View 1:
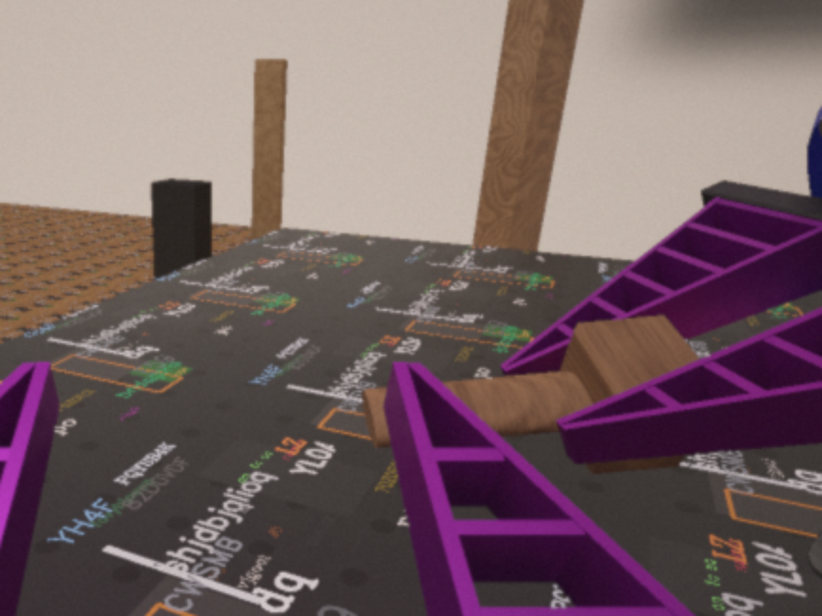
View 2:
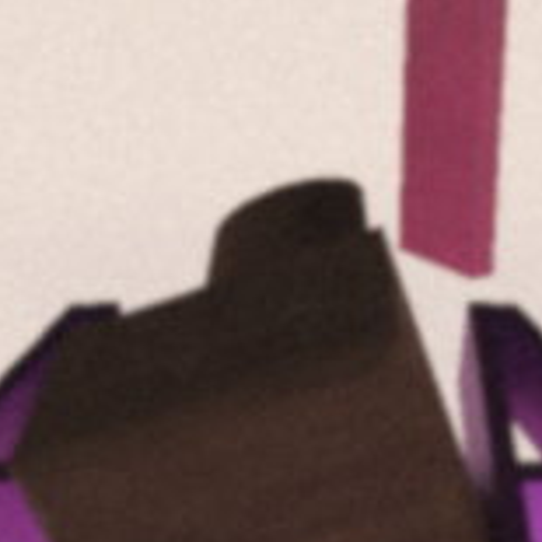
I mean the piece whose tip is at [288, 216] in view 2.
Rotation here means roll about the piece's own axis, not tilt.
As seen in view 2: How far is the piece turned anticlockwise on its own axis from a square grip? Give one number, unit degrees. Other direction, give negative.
20
